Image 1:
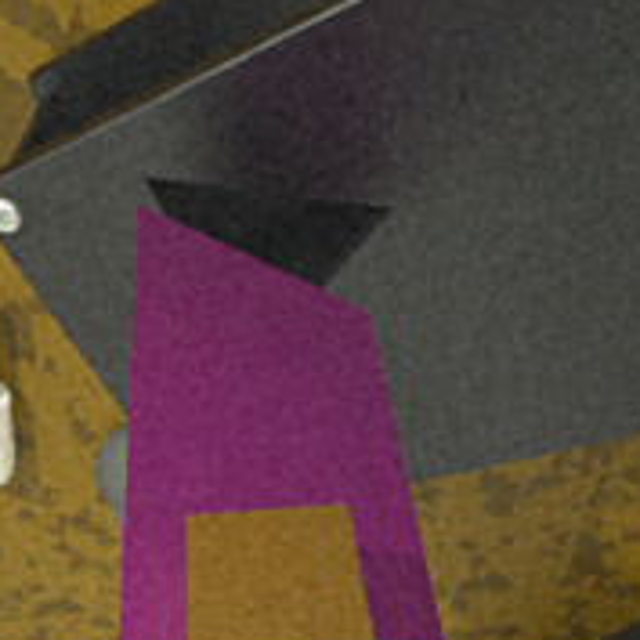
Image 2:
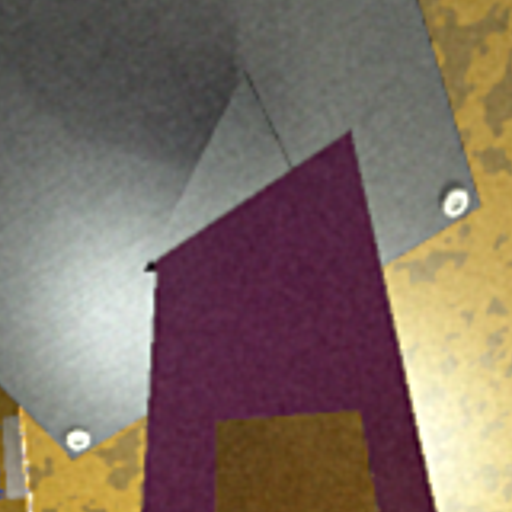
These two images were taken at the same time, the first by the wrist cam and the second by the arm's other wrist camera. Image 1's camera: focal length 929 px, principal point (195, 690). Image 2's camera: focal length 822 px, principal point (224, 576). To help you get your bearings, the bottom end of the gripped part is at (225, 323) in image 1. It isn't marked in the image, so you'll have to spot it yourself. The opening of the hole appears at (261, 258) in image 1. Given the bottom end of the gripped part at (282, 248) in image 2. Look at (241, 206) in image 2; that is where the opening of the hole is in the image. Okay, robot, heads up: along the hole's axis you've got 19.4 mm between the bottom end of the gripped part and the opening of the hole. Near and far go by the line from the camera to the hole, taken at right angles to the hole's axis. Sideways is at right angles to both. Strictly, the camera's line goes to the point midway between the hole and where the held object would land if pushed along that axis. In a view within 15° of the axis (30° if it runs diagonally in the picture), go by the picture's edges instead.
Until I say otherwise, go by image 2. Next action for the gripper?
Swing the gripped part's back end 13 degrees right, pivoting on its leading end. Turn it 24 degrees counterclockwise, as seen from its back end. Shift the gripped part 2.8 mm left and 2.1 mm toward the camera. Then push it straight in.
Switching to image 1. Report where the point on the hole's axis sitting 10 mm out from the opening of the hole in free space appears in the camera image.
(253, 293)
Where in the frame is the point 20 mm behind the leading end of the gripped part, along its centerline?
(229, 394)
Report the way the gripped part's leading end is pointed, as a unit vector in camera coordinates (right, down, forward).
[-0.02, -0.80, 0.60]
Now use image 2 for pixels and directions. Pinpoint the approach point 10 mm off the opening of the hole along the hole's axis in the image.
(253, 226)
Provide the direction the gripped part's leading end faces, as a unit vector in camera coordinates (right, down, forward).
[-0.02, -0.80, 0.60]
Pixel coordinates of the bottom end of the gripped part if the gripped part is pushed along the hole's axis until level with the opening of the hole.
(257, 206)
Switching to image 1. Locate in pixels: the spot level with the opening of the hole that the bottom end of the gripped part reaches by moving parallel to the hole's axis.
(242, 254)
